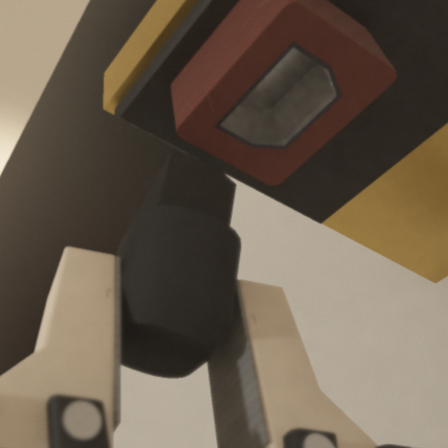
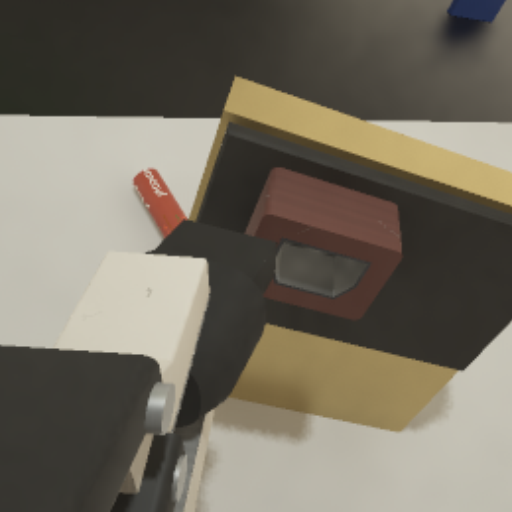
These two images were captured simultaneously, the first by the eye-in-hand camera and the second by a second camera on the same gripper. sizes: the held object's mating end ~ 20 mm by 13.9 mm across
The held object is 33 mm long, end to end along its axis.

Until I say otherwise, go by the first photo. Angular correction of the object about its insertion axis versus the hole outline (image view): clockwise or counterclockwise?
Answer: clockwise

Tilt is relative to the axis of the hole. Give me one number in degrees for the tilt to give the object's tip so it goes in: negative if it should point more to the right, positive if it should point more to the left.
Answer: +17°

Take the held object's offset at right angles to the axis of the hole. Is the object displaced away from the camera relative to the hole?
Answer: Yes

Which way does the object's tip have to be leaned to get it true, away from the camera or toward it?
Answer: Away

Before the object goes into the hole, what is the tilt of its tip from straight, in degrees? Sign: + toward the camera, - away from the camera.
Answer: +6°

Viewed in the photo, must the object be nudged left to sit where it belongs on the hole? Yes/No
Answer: No

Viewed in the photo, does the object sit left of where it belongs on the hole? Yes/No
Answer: Yes

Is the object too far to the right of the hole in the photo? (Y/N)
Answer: N
